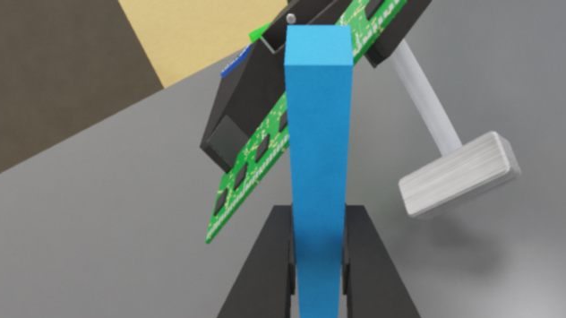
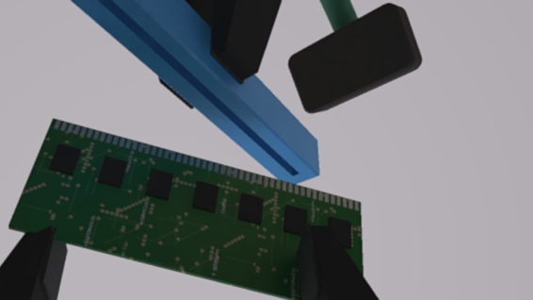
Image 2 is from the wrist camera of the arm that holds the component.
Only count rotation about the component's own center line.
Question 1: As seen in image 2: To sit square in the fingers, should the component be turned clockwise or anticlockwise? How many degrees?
anticlockwise, 12°
